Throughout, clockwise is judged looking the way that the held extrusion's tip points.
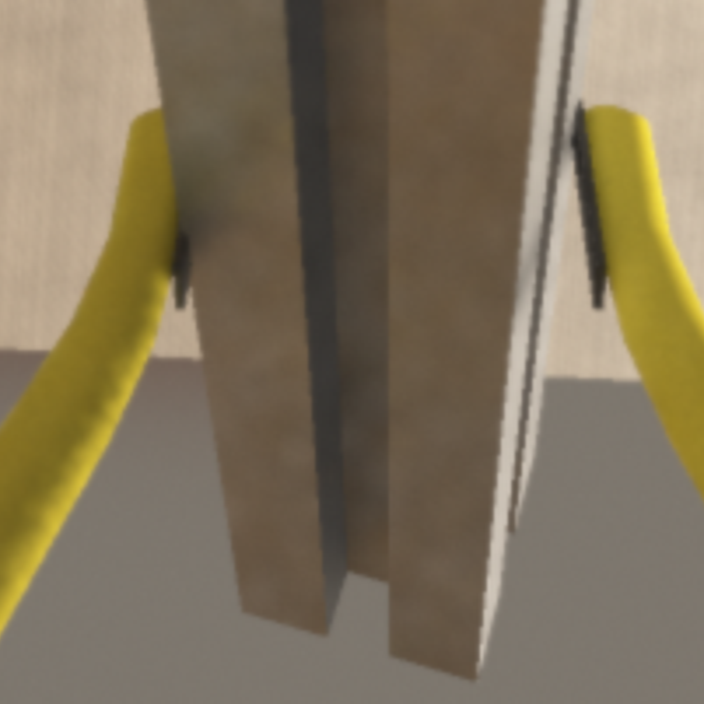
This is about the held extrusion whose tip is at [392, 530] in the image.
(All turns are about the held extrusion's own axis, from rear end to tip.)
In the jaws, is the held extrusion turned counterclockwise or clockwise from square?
Clockwise
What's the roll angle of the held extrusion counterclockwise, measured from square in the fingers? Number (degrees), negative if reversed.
-16.2
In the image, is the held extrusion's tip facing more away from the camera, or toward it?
Away
